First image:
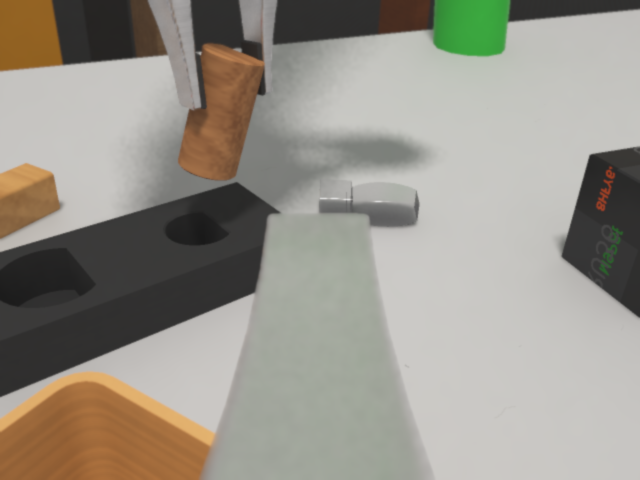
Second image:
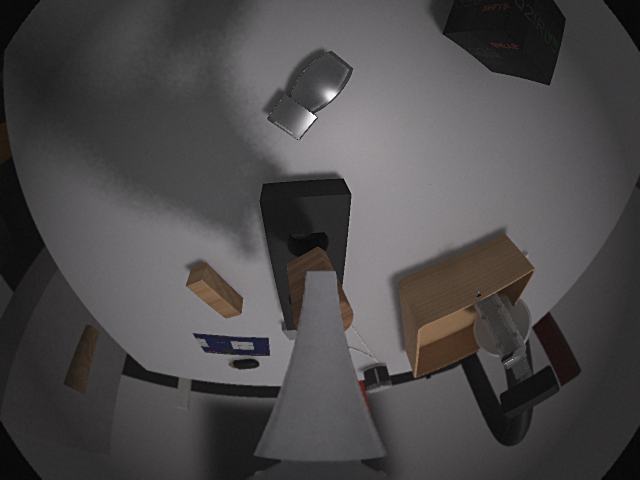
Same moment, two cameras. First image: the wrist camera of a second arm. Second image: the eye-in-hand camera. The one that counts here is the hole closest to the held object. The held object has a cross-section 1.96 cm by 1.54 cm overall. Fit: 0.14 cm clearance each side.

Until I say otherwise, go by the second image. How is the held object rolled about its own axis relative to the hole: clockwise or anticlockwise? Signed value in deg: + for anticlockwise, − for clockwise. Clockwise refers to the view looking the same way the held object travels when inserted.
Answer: +25
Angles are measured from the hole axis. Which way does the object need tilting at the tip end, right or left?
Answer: Right
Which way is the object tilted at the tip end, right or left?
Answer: Left
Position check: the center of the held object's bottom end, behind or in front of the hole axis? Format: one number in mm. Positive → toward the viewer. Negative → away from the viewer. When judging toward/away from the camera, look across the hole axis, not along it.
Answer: +5.6
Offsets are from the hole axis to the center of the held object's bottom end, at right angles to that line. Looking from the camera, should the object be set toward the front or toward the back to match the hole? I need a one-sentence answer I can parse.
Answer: It should be set toward the back.
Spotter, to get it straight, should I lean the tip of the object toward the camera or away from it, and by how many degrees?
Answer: Toward the camera, 15°
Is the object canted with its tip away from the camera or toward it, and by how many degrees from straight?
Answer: Tip away from the camera, 15°
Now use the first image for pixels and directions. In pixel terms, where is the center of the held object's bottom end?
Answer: (207, 168)
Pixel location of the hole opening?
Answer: (198, 227)
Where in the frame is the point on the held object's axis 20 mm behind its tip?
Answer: (220, 111)
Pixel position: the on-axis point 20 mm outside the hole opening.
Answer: (194, 174)
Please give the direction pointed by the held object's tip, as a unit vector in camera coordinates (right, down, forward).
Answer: [-0.29, 0.87, 0.40]
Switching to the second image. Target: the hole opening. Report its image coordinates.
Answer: (307, 244)
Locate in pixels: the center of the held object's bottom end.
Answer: (307, 263)
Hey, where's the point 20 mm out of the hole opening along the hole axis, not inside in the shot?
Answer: (311, 271)
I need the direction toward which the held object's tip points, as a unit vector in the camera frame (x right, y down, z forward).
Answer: [-0.19, -0.40, 0.90]
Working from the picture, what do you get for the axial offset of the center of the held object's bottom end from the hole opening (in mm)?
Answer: 20.1
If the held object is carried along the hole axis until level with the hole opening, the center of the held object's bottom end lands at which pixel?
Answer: (304, 236)
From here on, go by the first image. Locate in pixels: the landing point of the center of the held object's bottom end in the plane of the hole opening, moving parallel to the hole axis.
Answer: (210, 220)
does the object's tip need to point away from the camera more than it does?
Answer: yes
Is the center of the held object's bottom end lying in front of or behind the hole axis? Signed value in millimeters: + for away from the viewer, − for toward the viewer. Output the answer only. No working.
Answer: +3.9
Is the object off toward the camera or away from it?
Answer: away
